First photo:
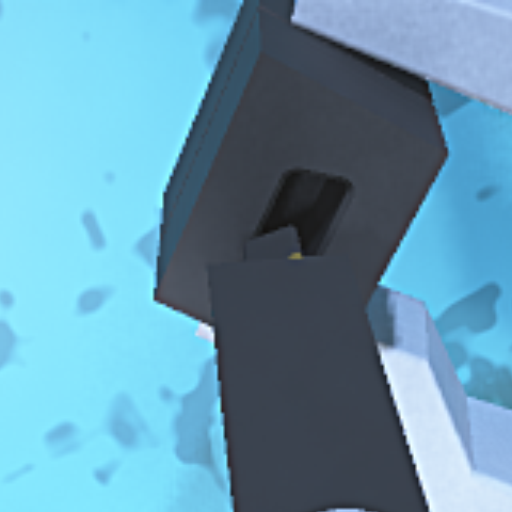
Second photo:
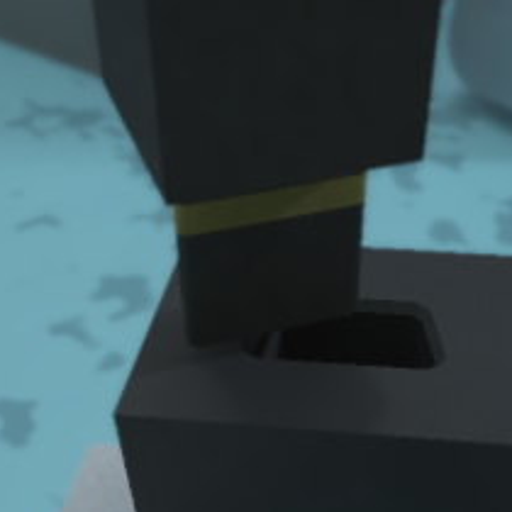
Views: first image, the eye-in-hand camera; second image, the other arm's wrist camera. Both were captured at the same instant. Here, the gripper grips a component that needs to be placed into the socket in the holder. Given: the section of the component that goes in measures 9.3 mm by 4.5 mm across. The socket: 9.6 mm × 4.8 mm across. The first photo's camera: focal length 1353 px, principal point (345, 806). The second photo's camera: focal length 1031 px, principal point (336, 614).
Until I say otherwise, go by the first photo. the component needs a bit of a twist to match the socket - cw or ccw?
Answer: cw

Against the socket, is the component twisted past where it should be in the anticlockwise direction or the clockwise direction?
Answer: anticlockwise

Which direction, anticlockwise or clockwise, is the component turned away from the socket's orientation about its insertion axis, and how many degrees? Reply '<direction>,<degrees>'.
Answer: anticlockwise,29

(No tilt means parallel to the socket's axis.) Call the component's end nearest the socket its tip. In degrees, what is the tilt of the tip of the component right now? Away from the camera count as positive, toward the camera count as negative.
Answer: +2°

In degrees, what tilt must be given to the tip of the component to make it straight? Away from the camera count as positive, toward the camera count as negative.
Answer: -2°

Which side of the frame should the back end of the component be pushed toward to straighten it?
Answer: Left

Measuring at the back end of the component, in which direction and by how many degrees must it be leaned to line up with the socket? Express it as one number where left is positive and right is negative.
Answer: +4°

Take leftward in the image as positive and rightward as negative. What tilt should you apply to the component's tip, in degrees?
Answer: -4°

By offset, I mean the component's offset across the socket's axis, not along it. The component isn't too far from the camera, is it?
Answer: Yes, it is.

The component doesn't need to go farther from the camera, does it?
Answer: No, it doesn't.

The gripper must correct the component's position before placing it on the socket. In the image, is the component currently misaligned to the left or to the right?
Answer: To the left

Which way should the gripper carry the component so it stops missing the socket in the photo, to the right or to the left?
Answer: It should carry it to the right.

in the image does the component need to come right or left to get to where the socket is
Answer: right
